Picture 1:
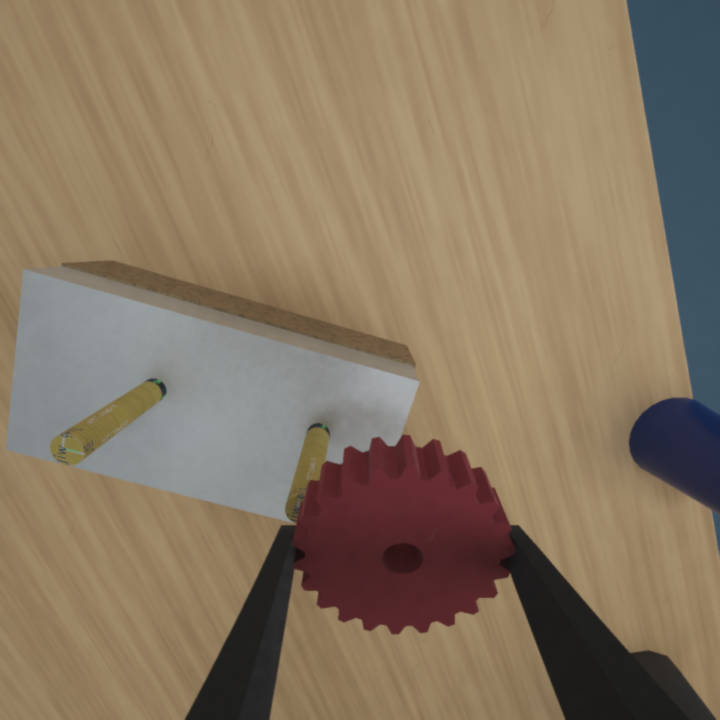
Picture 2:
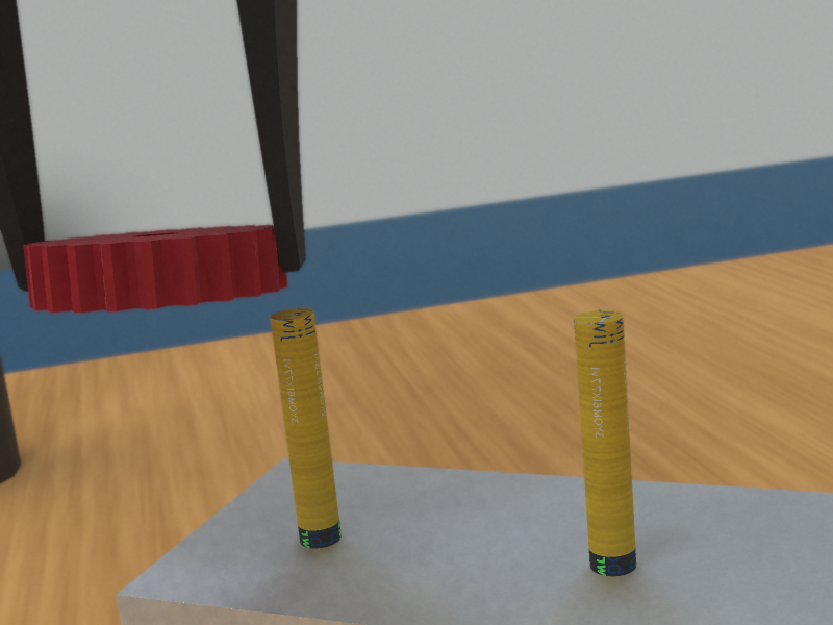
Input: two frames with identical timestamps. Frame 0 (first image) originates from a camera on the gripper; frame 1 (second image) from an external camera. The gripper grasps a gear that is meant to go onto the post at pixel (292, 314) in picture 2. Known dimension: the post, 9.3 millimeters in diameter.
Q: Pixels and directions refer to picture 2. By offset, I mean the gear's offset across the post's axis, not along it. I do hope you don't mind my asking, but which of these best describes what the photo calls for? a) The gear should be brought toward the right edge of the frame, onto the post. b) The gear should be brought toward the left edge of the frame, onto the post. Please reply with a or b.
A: a

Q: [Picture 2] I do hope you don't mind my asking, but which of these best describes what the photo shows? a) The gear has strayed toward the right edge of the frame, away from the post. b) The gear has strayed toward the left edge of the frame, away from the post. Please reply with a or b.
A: b

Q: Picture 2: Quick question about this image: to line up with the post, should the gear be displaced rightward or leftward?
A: It should be displaced rightward.

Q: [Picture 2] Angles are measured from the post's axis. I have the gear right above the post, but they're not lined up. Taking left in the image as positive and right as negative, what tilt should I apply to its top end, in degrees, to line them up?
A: 3°

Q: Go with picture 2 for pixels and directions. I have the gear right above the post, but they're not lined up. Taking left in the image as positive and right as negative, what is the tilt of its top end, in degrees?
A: -3°

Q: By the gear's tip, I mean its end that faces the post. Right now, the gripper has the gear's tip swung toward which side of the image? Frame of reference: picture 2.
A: Left

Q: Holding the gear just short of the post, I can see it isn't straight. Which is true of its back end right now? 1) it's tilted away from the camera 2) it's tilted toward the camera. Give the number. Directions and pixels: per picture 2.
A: 1

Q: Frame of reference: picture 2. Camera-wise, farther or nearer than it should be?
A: Farther

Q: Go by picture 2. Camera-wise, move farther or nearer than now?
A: Nearer
